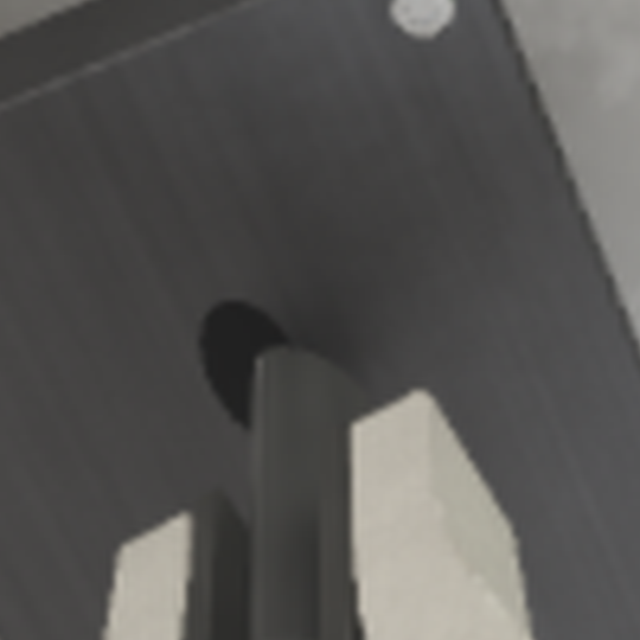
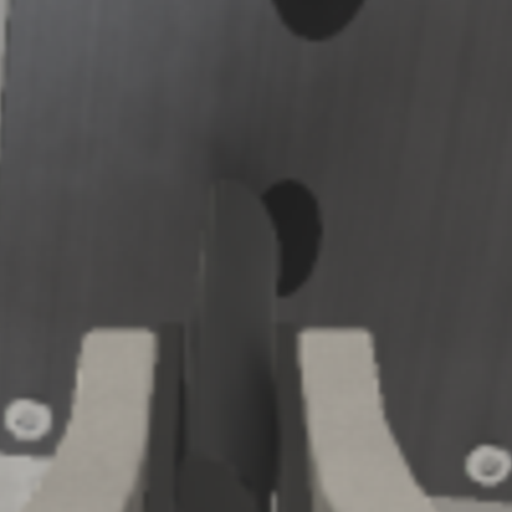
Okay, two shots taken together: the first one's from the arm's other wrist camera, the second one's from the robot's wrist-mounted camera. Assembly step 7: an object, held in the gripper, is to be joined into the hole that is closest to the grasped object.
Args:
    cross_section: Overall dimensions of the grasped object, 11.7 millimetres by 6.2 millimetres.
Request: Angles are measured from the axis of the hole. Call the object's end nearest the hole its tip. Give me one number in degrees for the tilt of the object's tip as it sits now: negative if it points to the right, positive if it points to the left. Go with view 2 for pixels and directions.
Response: -2.2°
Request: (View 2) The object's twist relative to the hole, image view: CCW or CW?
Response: CCW
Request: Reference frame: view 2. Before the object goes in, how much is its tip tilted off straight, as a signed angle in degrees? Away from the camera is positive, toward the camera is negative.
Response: -2.1°
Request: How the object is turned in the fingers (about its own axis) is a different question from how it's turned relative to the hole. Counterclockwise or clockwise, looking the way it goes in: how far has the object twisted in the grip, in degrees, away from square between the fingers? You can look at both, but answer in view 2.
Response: counterclockwise, 23.0 degrees
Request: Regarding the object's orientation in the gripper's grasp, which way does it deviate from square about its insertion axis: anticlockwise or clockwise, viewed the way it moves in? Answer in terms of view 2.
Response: Anticlockwise
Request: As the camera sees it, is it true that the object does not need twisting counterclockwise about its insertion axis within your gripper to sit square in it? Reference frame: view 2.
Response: Yes
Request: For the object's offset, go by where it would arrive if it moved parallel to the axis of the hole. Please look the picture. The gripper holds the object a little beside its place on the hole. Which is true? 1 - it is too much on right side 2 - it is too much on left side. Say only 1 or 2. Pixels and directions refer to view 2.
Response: 2
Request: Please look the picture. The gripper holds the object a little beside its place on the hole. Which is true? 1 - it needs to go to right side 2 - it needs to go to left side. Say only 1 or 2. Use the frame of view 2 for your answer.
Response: 1
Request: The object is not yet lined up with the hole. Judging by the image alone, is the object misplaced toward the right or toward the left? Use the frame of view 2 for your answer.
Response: Toward the left
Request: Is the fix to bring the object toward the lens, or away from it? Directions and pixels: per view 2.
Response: Away from the lens, 3.2 mm.
